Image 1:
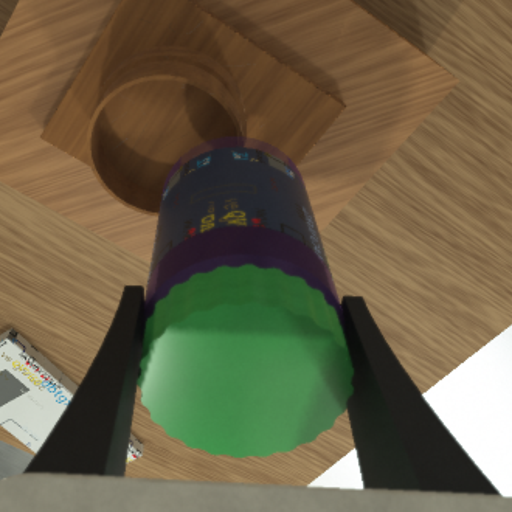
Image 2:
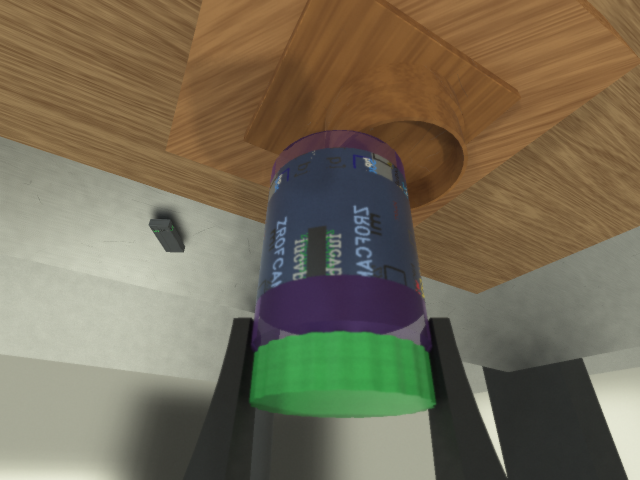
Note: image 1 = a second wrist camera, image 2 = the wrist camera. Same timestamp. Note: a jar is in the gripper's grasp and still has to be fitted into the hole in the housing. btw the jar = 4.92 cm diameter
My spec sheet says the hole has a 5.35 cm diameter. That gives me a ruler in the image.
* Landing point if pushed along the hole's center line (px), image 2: (336, 154)
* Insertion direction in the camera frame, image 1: [0.02, -0.42, 0.91]
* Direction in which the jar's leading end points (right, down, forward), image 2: [0.01, -0.84, 0.54]
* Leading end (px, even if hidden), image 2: (337, 178)
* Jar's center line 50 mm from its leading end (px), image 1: (239, 296)
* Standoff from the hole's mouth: 13 mm
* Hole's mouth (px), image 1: (165, 150)
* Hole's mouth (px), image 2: (396, 173)
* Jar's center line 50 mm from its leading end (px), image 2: (339, 302)

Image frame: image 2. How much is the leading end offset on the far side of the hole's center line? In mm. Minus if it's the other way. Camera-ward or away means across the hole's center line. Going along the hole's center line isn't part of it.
-14

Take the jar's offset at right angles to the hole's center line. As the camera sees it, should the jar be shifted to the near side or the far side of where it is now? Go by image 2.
the far side
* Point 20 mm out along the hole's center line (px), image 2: (401, 211)
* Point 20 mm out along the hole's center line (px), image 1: (160, 177)
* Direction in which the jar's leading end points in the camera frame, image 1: [0.02, -0.42, 0.91]
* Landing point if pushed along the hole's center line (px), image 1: (232, 180)
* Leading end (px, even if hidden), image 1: (233, 198)

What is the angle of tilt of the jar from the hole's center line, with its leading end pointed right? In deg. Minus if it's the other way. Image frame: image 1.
0
